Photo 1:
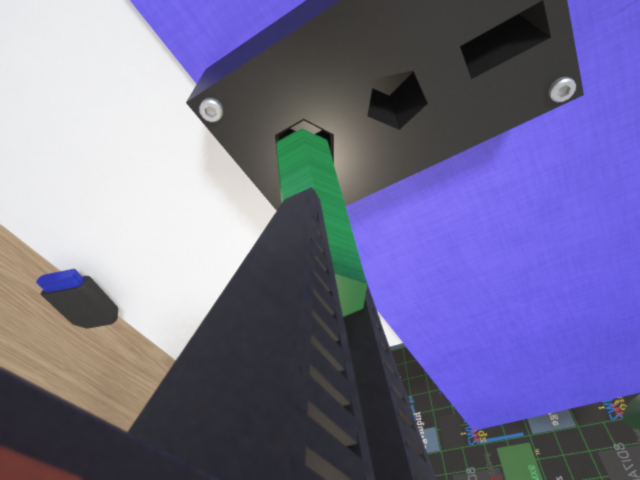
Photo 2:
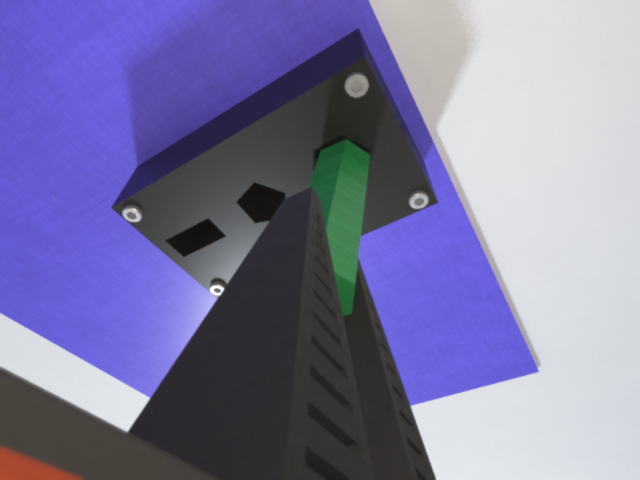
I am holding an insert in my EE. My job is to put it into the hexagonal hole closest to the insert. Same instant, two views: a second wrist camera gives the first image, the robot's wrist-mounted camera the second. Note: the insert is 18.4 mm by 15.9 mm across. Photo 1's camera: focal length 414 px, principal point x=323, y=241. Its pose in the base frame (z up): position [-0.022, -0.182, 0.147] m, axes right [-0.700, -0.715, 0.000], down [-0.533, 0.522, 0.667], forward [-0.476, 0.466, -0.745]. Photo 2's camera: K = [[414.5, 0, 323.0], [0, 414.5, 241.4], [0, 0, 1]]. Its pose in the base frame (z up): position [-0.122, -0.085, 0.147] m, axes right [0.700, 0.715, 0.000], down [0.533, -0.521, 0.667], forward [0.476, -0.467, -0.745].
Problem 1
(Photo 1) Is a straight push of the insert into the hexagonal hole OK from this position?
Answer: No. Tilt the insert's back end 8° left and 2° to the near side, pivoting on its tip. Roll it 2° counterclockwise, as seen from its back end. Shift the insert 0.9 mm right and 0.8 mm to the near side. Then slide it straight in.
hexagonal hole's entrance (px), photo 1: x=305, y=149
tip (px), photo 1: x=301, y=154
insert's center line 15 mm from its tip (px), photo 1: x=307, y=181
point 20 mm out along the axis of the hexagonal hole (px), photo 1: x=302, y=184
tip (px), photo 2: x=344, y=165
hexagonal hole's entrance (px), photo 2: x=341, y=164
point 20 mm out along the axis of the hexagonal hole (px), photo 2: x=343, y=200
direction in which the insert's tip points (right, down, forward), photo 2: [0.14, -0.62, 0.77]
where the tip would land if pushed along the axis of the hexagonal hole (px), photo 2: x=344, y=162
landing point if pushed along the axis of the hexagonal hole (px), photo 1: x=302, y=151
